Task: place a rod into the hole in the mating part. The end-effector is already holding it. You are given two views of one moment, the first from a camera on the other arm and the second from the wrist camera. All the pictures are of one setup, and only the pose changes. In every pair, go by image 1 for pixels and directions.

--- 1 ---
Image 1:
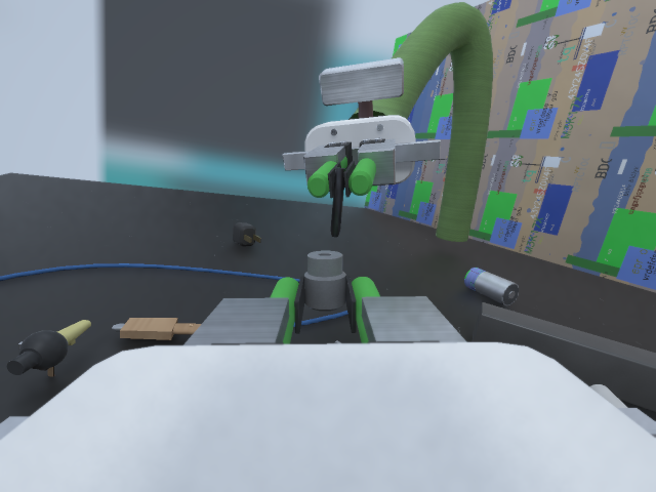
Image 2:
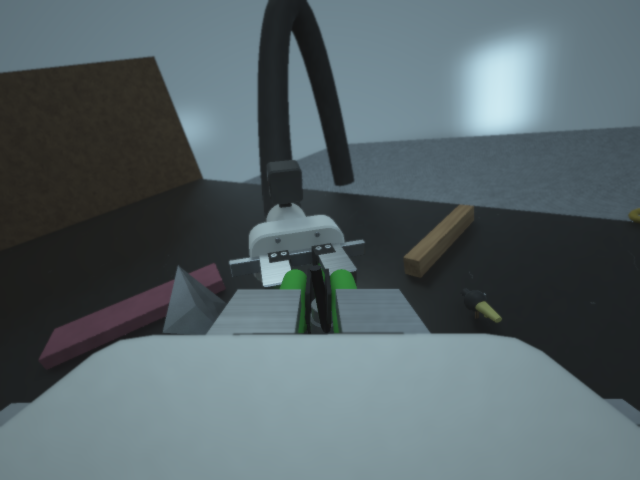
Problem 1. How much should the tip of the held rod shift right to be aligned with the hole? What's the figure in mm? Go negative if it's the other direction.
-5

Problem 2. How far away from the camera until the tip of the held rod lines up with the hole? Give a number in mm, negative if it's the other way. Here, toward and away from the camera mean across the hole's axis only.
-26

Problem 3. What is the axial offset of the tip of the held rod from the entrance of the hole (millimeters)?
4 mm

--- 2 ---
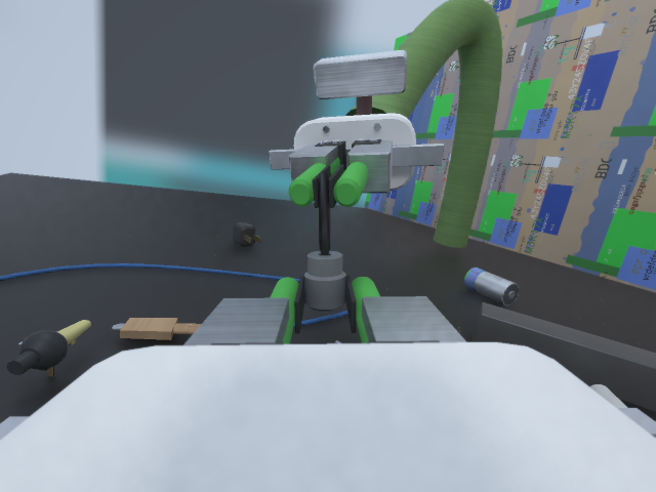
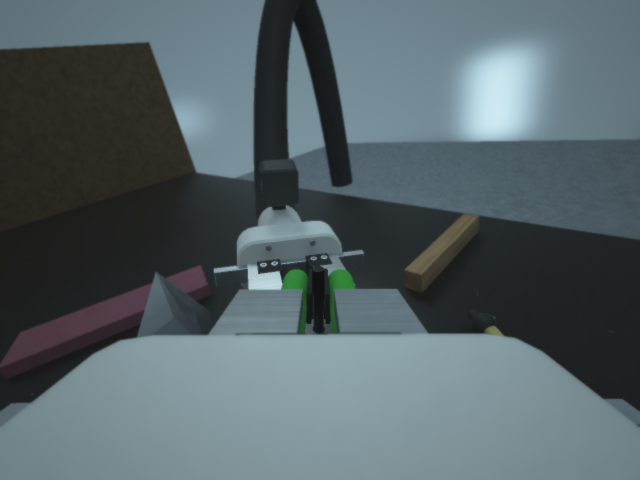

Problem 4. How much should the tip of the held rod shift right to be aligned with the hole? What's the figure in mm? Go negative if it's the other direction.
0

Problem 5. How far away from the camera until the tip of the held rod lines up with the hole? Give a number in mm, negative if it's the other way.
0

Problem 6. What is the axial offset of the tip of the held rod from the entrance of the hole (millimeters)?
0 mm

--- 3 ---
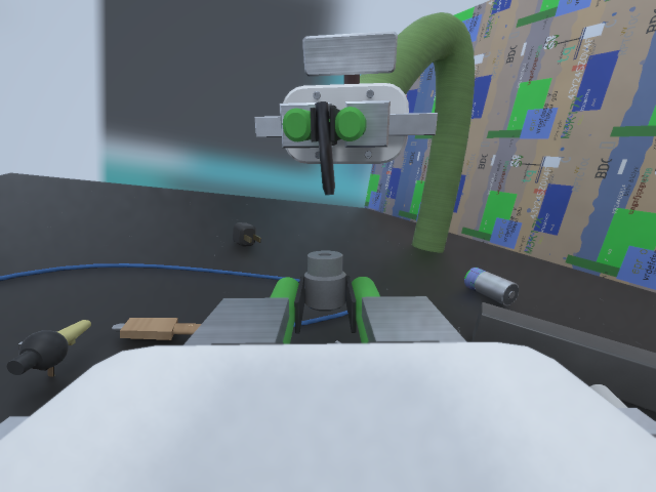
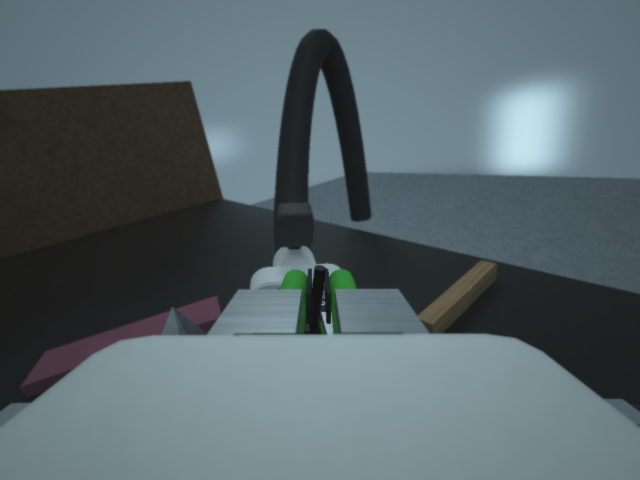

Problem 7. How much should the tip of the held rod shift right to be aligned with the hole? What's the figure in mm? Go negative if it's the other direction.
-2

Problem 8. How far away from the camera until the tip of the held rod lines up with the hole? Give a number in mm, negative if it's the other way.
8

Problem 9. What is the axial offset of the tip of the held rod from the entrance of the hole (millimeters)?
27 mm

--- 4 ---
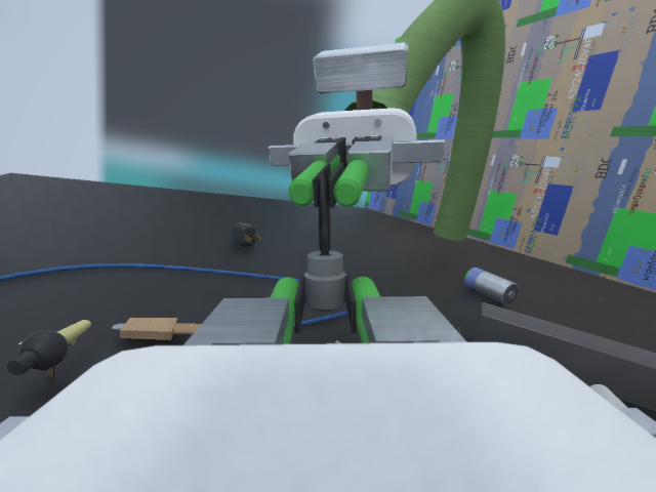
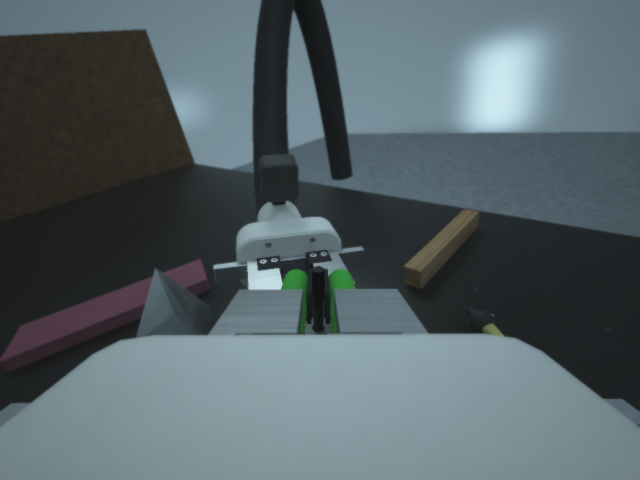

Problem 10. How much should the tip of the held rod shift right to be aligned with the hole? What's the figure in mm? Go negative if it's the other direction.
0

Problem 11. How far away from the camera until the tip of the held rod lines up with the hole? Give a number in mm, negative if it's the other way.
0

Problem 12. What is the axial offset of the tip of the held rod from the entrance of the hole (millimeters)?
0 mm

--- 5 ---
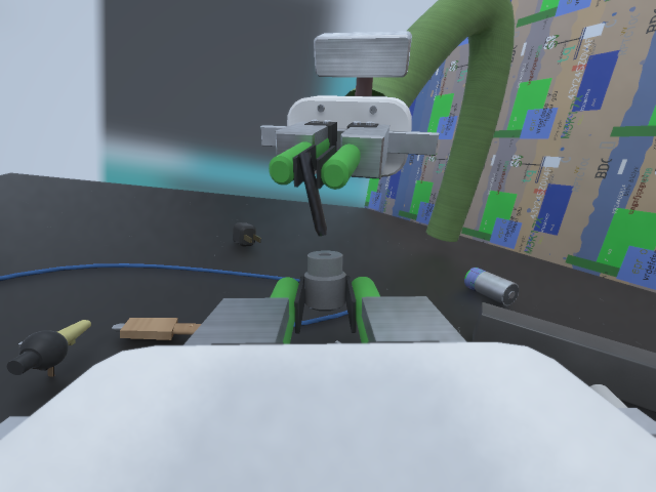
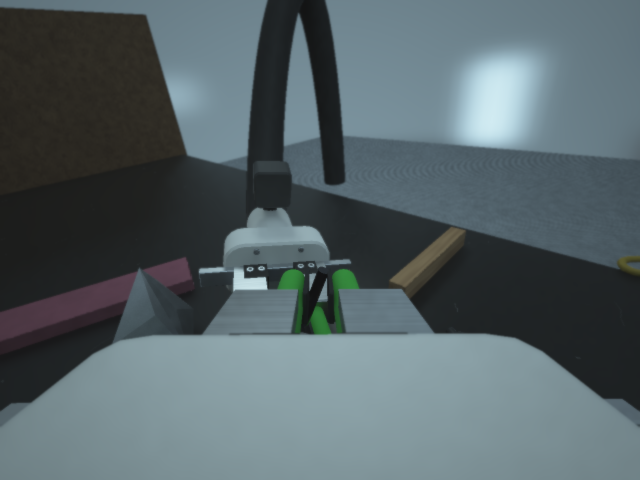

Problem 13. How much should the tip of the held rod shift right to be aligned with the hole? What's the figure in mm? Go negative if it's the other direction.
1

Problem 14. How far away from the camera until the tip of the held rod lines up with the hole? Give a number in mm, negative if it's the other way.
3

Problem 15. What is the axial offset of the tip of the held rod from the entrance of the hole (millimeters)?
9 mm

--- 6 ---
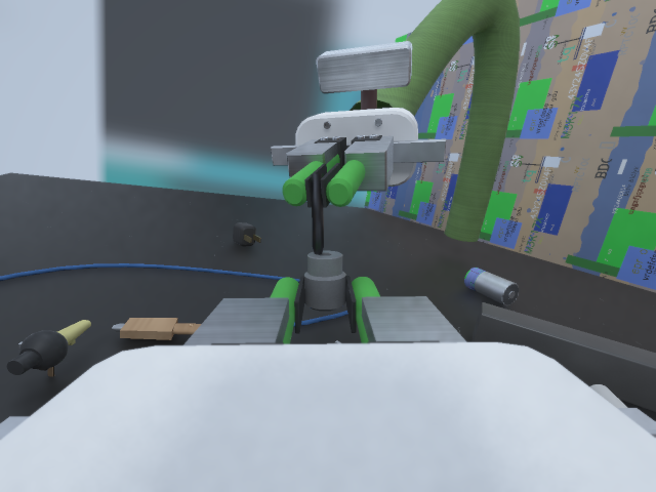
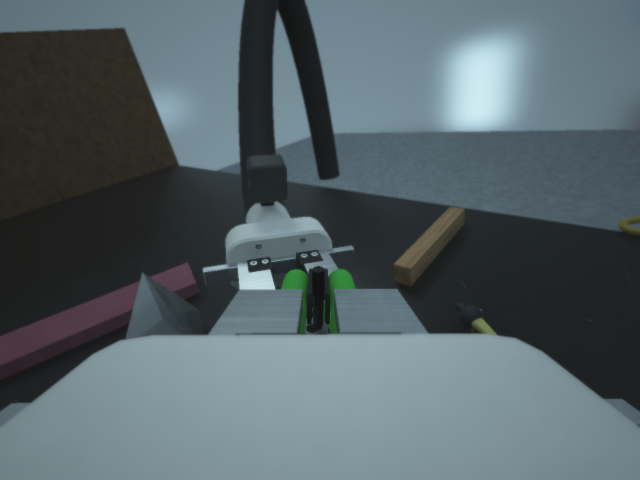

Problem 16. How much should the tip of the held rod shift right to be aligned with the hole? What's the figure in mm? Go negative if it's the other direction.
3

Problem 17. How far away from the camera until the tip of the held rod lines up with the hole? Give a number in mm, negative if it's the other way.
-1

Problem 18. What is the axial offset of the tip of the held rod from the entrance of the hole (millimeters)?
0 mm
